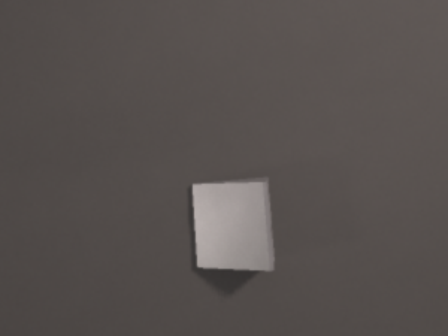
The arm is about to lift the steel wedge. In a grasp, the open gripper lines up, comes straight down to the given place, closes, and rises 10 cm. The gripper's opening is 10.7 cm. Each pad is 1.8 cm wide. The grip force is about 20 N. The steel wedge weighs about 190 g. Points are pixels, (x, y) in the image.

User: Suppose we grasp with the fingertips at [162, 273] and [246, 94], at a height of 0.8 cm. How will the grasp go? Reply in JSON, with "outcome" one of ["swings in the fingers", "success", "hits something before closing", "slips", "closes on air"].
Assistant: {"outcome": "slips"}
